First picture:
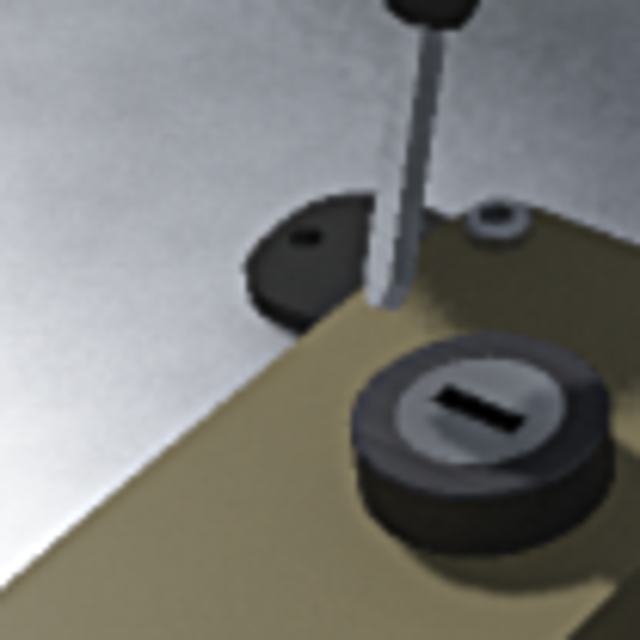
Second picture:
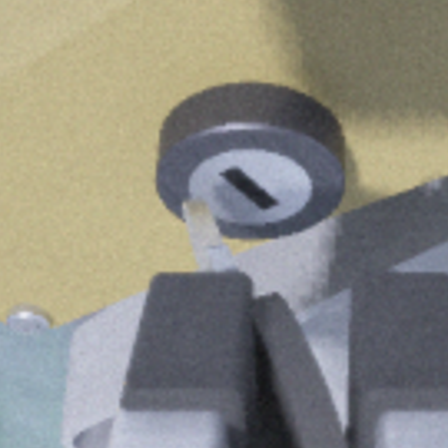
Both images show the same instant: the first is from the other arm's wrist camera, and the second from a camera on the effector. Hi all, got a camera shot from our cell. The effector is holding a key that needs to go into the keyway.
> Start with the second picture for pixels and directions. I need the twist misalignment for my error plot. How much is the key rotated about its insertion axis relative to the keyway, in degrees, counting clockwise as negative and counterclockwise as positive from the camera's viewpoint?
-34°
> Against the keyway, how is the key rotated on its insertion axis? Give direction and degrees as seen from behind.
Clockwise 34°
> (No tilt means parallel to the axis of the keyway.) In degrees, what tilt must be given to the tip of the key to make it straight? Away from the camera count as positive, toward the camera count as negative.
-20°
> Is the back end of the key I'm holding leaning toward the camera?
Yes.
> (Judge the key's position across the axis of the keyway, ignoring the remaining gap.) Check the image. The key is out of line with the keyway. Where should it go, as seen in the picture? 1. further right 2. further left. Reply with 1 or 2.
1
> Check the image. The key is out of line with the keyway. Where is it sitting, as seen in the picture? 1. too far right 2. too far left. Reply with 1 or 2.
2
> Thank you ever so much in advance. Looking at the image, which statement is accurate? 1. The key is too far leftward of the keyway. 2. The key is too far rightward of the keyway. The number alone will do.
1
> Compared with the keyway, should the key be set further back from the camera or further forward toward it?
Further back
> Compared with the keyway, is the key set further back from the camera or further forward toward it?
Further forward
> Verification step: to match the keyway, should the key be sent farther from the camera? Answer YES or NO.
YES
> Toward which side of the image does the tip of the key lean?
Left
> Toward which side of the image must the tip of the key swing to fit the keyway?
Right
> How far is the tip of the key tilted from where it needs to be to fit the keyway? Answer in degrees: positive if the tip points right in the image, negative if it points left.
-16°
